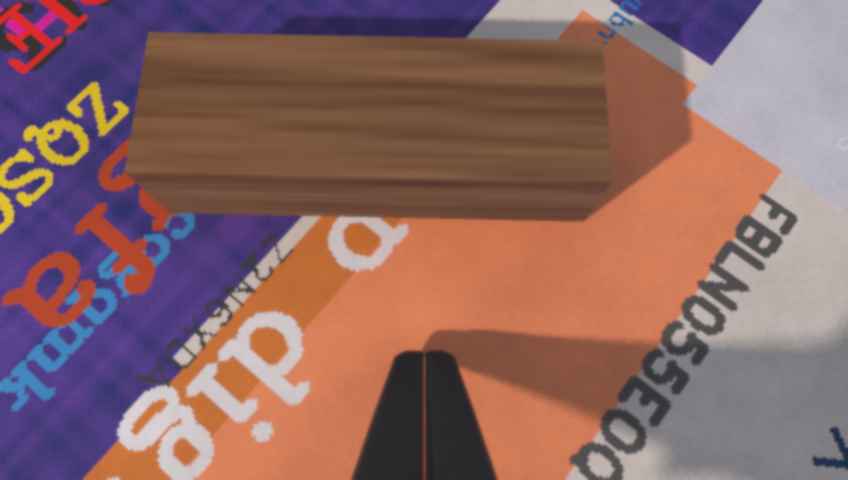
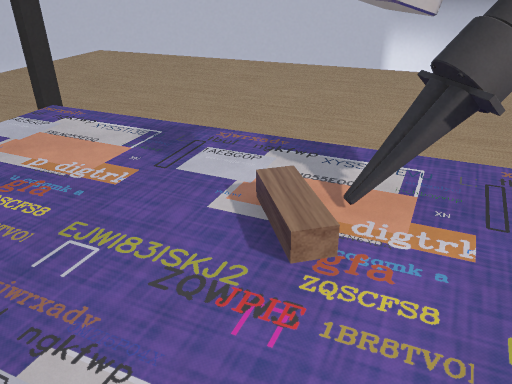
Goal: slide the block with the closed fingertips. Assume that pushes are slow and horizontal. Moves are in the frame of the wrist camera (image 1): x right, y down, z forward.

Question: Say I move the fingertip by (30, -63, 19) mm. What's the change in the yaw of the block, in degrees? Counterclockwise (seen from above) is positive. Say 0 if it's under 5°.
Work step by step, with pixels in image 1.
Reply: The push goes from (424, 357) to (542, 94).
In image 1, it goes mostly up.
The center of mass is at (375, 131). Projected to the push's height, it's at (377, 145).
The push's line passes right of the center of mass.
Pushing up, right of the center of mass, turns it counterclockwise.
Answer: 29

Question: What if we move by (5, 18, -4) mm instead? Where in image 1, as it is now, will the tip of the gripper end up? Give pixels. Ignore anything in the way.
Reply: (445, 440)
